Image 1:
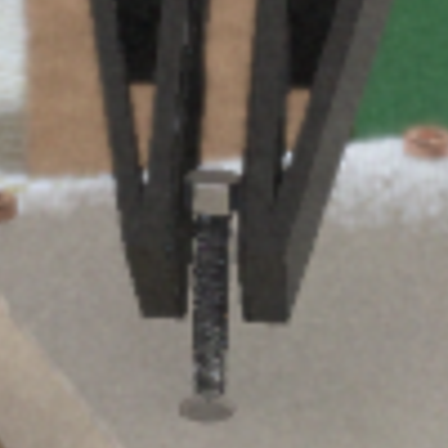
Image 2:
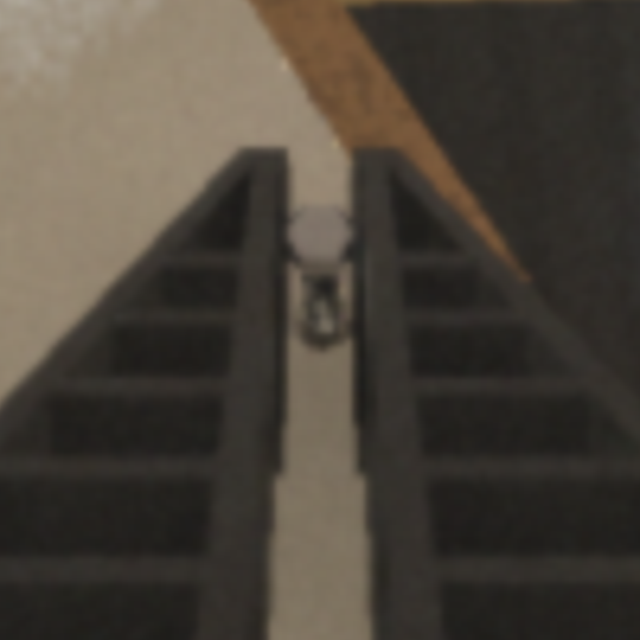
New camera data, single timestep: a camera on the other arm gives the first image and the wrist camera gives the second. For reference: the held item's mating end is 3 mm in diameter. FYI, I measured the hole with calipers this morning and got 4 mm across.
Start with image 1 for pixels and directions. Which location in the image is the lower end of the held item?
[208, 392]
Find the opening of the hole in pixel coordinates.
[207, 408]
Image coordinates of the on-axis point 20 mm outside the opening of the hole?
[210, 177]
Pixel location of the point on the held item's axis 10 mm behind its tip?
[211, 277]
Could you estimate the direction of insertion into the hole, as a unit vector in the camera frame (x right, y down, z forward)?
[-0.03, 0.89, 0.45]
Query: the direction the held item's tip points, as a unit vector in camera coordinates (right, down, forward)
[-0.04, 0.92, 0.40]
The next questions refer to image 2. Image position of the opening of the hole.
[323, 321]
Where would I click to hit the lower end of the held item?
[323, 316]
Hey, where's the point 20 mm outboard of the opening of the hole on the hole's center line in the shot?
[322, 217]
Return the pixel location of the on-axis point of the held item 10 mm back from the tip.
[321, 273]
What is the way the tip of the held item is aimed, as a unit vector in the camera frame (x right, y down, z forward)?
[0.02, 0.53, 0.85]
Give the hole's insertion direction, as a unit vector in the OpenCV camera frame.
[0.00, 0.58, 0.82]
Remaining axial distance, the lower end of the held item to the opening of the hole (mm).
1.4 mm
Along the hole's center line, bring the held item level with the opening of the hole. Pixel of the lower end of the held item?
[323, 322]
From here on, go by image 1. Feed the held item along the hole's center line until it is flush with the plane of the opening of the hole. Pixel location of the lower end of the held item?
[207, 408]
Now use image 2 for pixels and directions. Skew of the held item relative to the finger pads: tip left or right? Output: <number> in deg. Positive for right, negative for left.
1
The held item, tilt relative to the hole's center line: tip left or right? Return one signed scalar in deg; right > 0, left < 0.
1
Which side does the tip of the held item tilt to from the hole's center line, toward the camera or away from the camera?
Away
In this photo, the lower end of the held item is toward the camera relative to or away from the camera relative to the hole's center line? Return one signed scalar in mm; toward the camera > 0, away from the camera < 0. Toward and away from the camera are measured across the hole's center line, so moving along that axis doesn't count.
0.1
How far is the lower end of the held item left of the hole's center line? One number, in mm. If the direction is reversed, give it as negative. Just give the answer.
0.0
